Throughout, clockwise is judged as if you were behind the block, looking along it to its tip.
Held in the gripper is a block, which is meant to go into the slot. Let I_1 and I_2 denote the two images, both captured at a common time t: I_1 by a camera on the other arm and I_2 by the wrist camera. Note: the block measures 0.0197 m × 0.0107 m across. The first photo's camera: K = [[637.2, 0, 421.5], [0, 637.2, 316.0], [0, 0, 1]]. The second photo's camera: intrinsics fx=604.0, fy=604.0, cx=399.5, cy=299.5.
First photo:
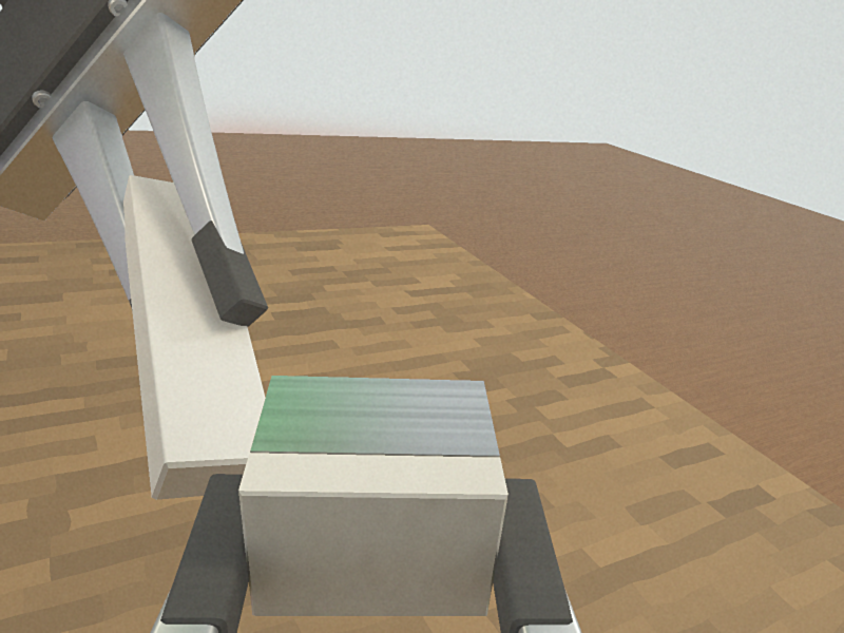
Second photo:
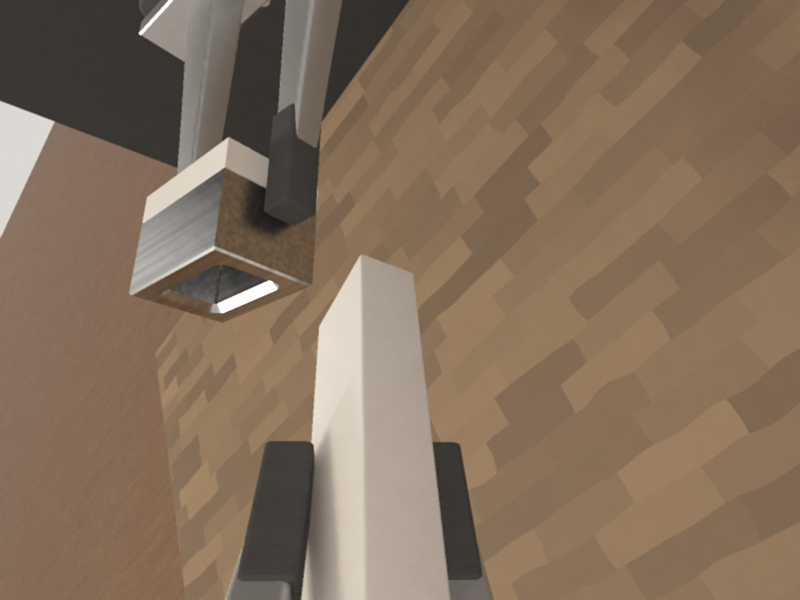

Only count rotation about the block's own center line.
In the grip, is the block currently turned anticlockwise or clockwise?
clockwise
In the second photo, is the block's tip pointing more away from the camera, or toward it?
away
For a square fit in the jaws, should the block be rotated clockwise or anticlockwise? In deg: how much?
24° anticlockwise
